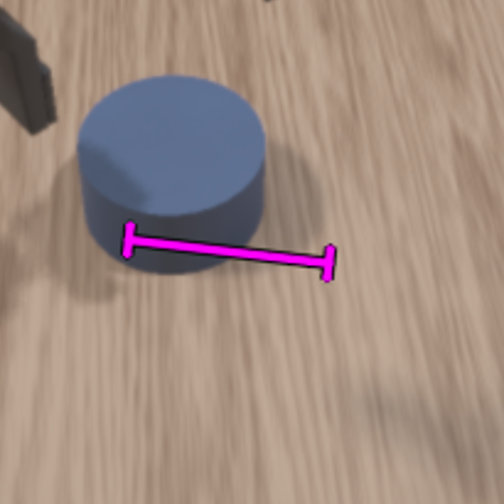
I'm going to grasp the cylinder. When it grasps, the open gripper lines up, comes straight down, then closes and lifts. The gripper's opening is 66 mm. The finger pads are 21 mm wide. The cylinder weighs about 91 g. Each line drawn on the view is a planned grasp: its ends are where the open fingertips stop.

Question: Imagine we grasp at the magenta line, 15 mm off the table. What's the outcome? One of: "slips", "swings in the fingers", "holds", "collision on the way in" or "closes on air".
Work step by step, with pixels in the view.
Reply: Open fingertips: (128, 239) and (328, 263)
Way in: a finger hits the cylinder at (130, 184).
Answer: collision on the way in
